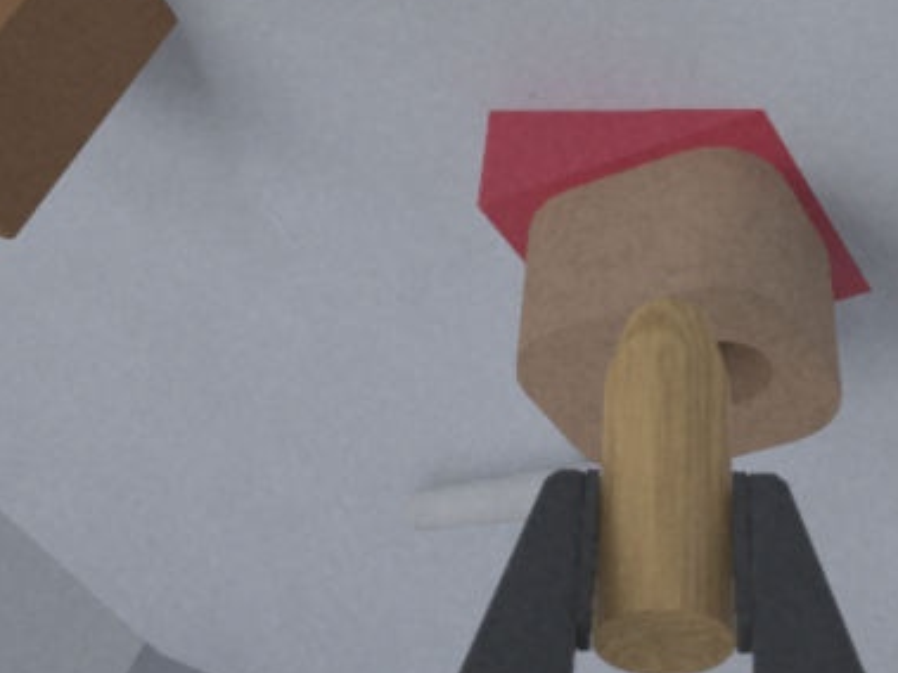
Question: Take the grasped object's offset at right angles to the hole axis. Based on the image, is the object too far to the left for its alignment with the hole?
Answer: Yes
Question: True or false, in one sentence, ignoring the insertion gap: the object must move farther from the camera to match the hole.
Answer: True, it must move farther from the camera.
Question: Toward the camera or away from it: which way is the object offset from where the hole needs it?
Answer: Toward
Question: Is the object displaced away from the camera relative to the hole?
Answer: No
